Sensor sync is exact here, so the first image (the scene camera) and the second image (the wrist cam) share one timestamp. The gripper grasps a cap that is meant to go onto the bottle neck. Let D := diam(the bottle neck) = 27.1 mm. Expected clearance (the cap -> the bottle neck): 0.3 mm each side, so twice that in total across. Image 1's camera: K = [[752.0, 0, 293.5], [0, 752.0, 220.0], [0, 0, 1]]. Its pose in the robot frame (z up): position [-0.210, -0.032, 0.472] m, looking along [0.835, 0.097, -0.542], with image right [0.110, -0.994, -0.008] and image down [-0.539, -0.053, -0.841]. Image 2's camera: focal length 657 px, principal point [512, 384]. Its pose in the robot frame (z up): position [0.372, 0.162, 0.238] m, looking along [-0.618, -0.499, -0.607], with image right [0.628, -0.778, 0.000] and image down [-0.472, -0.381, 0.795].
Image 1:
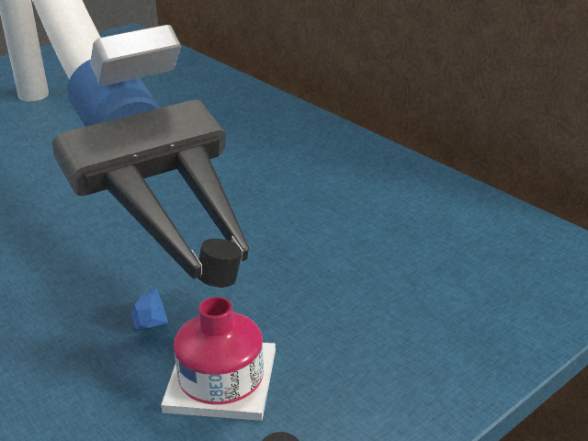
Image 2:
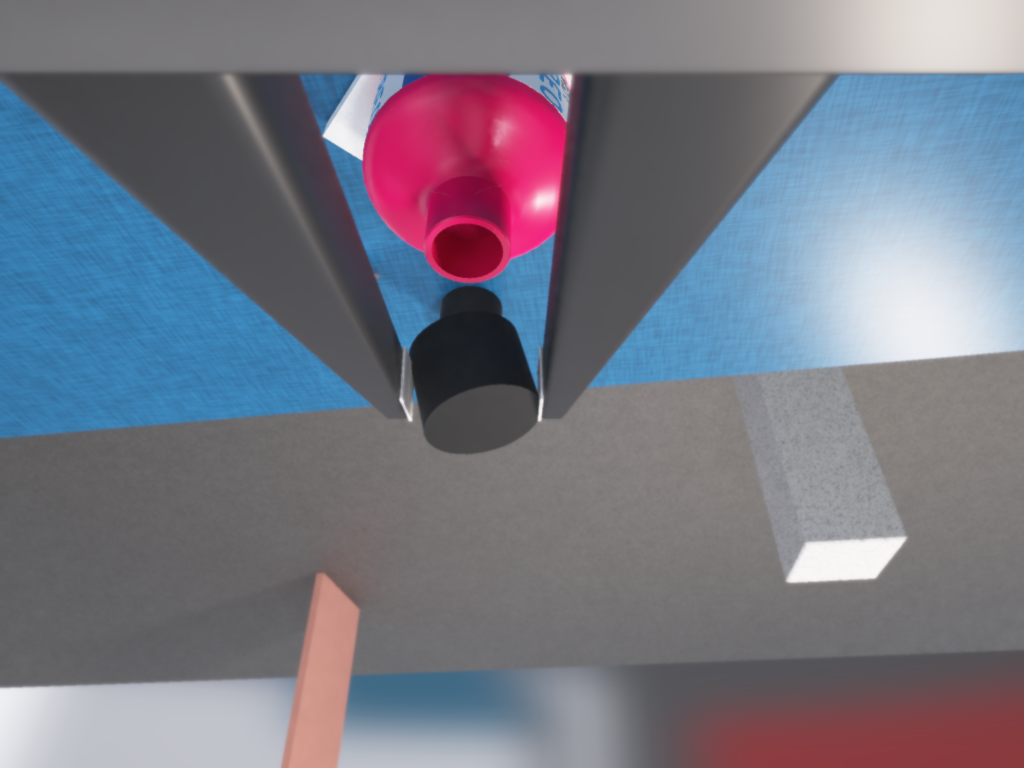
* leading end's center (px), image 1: [216, 276]
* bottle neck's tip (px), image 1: [215, 306]
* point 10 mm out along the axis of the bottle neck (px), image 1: [214, 297]
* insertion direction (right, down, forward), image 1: [0.01, 0.84, 0.54]
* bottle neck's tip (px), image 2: [467, 251]
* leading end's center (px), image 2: [464, 349]
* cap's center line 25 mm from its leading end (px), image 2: [483, 421]
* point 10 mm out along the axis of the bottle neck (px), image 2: [466, 274]
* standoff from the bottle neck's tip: 35 mm
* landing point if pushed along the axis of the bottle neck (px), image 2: [469, 266]
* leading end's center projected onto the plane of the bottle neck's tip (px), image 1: [219, 310]

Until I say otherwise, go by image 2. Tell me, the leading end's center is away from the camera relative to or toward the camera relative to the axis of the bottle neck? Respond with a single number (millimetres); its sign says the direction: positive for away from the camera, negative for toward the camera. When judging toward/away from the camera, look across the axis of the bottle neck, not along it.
6

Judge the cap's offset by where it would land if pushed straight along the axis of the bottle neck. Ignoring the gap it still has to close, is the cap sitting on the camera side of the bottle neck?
No

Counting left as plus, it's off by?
-1 mm

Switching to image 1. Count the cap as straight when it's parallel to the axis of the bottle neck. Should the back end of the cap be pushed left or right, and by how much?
Left, 13°

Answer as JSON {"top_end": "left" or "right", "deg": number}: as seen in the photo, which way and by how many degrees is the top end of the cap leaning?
{"top_end": "right", "deg": 13}

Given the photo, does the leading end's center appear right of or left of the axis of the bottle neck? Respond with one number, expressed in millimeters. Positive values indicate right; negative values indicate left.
3
